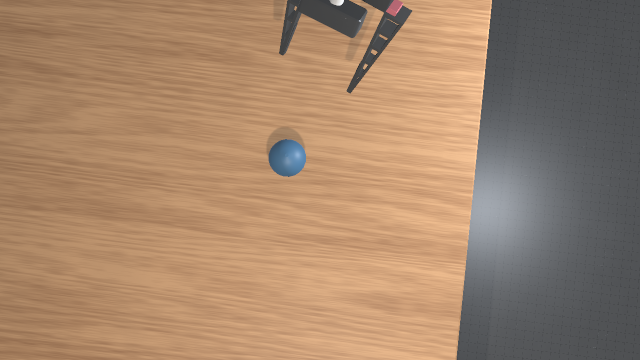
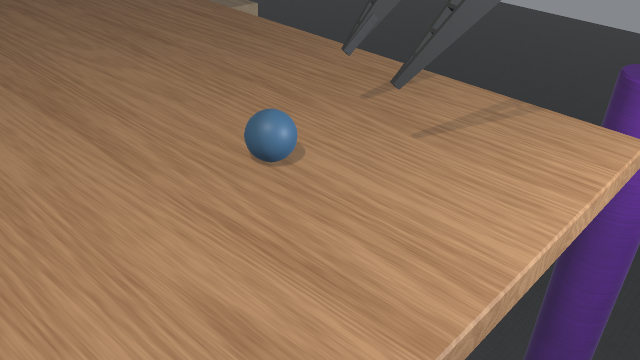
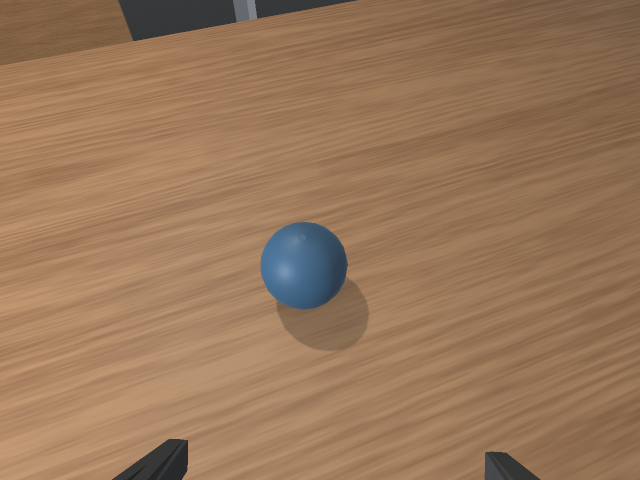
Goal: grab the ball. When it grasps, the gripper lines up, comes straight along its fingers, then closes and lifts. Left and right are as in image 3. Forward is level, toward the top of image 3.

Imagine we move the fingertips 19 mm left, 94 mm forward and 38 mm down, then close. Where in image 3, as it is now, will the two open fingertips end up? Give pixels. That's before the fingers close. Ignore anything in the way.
(210, 261) and (374, 265)

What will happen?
It's held firmly, and lifts cleanly.
